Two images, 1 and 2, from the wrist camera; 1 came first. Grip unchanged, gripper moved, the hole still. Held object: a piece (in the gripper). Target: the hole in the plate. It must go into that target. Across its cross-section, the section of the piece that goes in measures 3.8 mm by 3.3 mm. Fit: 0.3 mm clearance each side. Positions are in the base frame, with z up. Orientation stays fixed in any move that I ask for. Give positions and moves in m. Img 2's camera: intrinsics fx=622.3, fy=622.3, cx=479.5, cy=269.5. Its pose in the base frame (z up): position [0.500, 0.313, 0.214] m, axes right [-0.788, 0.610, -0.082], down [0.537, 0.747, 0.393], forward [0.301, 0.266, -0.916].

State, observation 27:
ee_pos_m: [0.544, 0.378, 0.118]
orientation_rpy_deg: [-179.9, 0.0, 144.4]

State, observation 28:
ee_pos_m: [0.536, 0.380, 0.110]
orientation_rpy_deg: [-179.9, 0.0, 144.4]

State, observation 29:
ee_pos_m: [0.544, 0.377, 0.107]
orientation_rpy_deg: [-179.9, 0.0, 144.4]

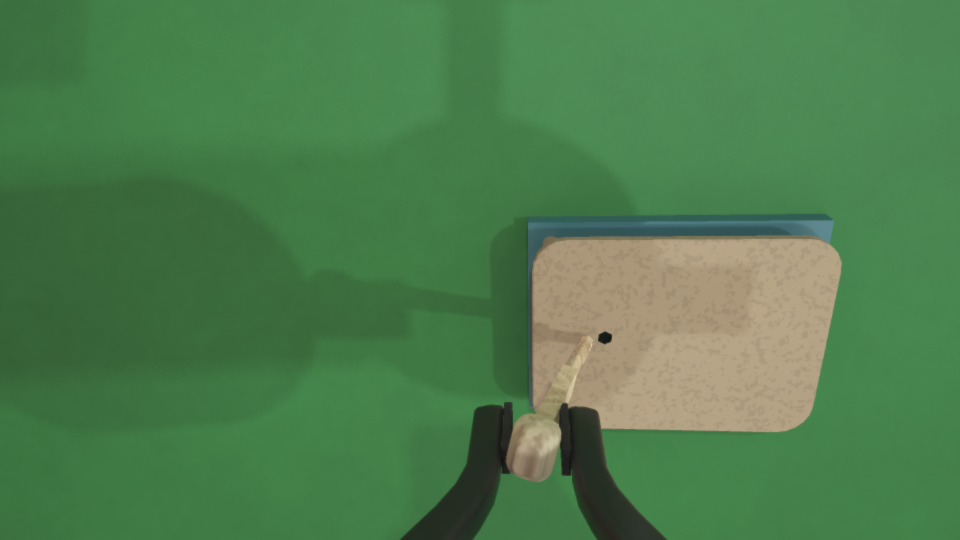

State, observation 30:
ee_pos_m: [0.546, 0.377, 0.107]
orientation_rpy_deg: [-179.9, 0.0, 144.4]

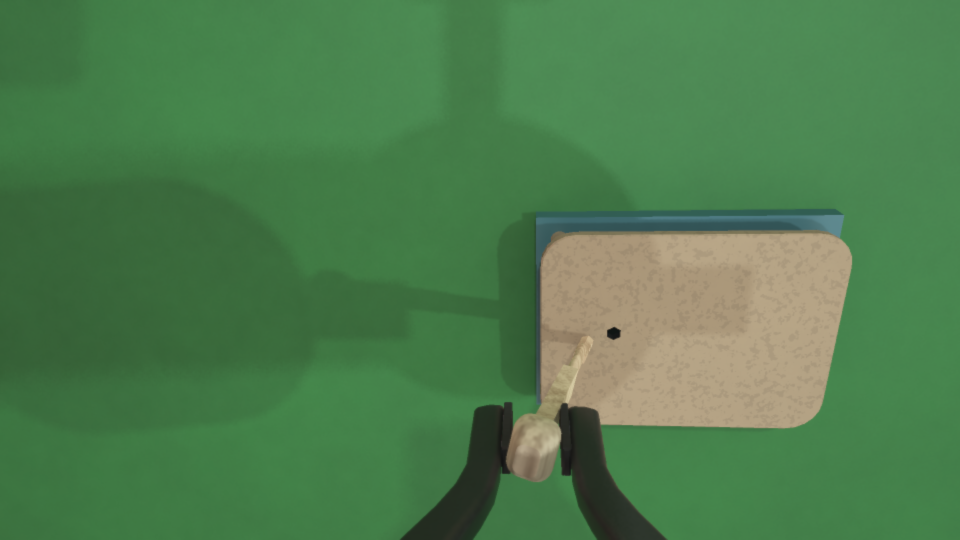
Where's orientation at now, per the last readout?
[-179.9, 0.0, 144.4]
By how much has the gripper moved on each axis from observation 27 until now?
[0.002, -0.001, -0.011]
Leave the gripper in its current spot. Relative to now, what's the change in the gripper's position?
[0.000, 0.000, 0.000]
